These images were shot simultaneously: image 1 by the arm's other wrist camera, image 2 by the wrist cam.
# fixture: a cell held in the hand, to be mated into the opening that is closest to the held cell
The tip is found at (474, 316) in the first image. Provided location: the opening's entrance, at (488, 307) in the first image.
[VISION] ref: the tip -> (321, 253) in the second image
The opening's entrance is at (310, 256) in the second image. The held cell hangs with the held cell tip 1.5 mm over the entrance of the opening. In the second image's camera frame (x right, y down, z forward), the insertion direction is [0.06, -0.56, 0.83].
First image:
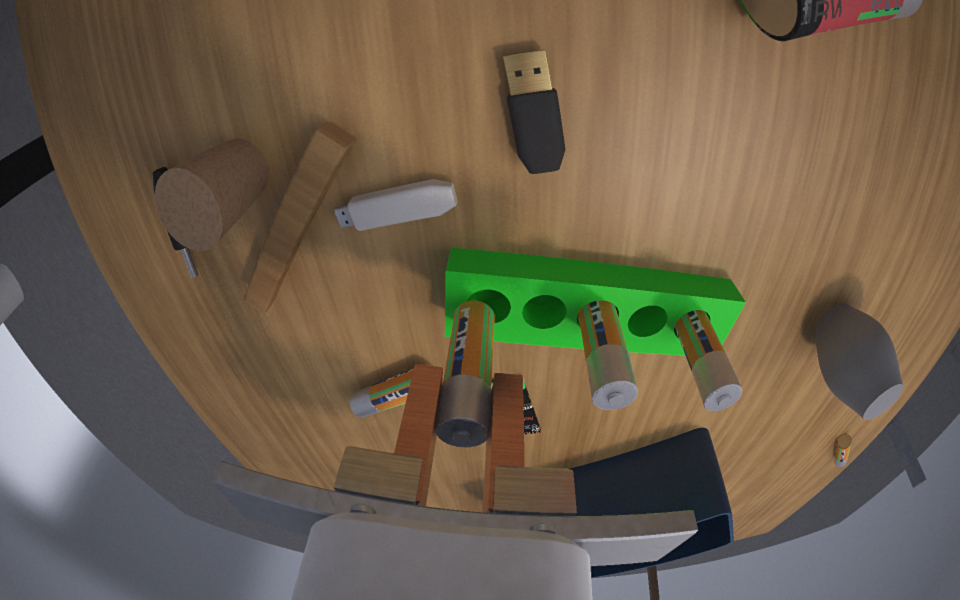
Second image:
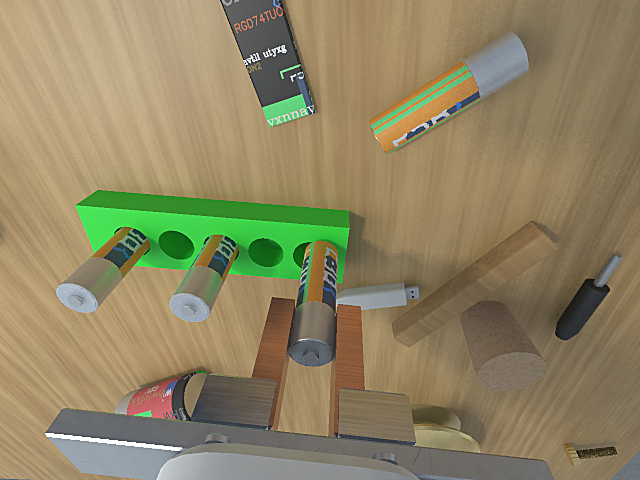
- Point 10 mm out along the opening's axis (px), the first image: (486, 326)
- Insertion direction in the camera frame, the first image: [0.08, -0.62, 0.78]
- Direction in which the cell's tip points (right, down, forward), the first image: [0.07, -0.59, 0.81]
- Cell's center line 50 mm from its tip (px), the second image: (311, 354)
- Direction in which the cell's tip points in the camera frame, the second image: [0.07, -0.59, 0.81]
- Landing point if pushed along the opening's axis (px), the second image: (321, 251)
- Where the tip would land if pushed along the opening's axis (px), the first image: (474, 313)
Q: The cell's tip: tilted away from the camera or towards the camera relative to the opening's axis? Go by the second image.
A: Towards
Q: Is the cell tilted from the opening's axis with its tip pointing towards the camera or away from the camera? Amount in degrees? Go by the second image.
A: Towards, 2°
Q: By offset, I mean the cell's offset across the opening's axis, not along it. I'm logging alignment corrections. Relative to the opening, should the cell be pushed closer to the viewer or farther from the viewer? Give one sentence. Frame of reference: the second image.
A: It should be pushed farther from the viewer.
